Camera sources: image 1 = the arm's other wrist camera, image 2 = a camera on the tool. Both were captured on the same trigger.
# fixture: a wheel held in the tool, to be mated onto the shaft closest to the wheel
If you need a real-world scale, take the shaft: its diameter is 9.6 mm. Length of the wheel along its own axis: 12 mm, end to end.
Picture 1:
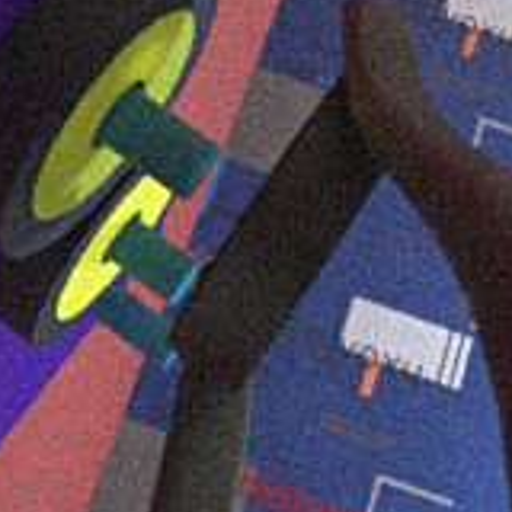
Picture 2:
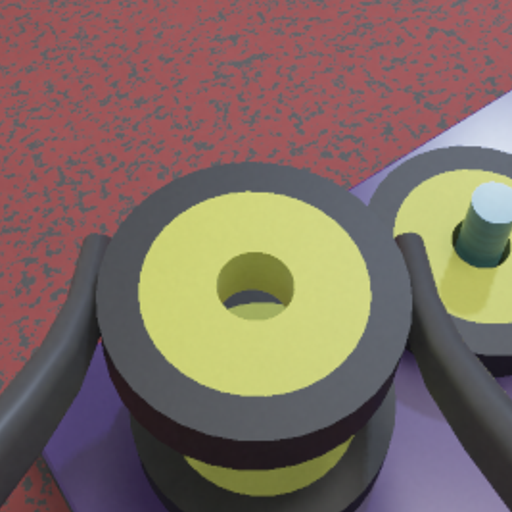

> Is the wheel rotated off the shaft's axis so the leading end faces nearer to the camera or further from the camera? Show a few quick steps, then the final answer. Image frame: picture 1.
If it were straight, the wheel would be seen about 83° from end-on
It's seen about 87° from end-on
Its rear end leans 87 - 83 = 4° further from the camera, so its leading end points nearer to the camera
Final answer: nearer
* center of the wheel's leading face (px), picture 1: (266, 193)
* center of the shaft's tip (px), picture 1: (202, 173)
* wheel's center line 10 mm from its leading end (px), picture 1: (323, 232)
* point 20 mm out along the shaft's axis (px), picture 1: (315, 254)
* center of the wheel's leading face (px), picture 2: (252, 322)
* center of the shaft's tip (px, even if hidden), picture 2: (263, 359)
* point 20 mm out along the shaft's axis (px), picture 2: (264, 307)
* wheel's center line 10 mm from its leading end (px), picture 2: (255, 291)
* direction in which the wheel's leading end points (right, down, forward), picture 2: [-0.06, 0.67, 0.74]
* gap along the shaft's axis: 9.2 mm
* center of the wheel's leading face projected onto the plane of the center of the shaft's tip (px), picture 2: (252, 345)
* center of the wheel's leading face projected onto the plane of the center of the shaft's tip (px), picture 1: (215, 157)
